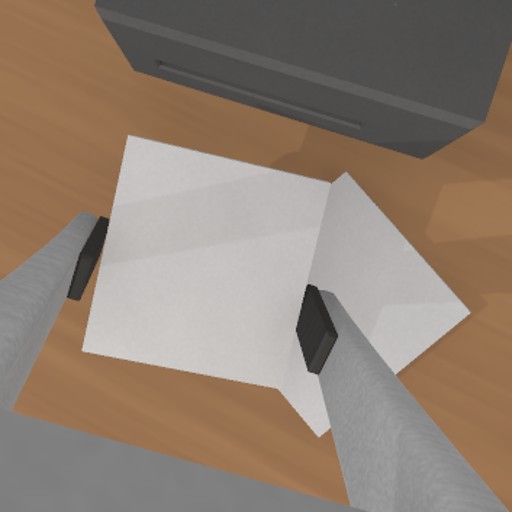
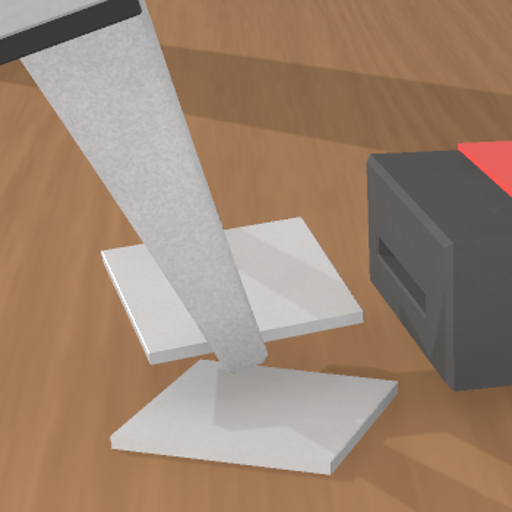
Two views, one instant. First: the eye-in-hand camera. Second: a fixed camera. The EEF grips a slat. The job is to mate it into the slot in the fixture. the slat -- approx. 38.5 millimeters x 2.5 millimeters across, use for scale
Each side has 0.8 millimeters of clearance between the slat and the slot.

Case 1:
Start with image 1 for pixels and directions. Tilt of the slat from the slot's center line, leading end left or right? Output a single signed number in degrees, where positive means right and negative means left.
-6
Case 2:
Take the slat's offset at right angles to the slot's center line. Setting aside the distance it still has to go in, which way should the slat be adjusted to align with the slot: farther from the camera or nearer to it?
Farther
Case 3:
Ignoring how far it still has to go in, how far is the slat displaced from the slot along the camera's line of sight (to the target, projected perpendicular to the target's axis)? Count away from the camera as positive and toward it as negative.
-2 mm
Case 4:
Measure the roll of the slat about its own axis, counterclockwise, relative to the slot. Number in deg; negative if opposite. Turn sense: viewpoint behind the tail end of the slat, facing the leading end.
-12
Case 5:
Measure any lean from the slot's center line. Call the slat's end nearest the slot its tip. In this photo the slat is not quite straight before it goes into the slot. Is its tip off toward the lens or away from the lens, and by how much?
Toward the lens, 4°
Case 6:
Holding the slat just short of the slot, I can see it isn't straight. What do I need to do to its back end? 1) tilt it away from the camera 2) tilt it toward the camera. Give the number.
2
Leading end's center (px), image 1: (230, 159)
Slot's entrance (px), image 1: (257, 94)
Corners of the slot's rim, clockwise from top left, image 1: (156, 60), (362, 123), (358, 128), (159, 67)
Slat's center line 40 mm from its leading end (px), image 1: (183, 365)
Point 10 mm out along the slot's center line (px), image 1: (240, 144)
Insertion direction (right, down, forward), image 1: [0.32, -0.95, 0.00]
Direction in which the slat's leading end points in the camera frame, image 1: [0.22, -0.97, -0.07]
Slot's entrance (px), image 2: (399, 273)
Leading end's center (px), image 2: (331, 267)
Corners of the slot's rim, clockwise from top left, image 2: (376, 235), (424, 296), (425, 316), (376, 254)
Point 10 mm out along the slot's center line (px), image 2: (350, 277)
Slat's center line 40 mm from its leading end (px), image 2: (128, 305)
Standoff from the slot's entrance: 14 mm
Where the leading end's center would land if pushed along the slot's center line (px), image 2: (398, 262)
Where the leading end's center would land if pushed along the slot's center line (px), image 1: (253, 89)
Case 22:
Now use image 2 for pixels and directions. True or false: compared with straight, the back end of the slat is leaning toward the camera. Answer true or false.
true
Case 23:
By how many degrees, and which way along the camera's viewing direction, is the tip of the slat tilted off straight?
3° away from the camera
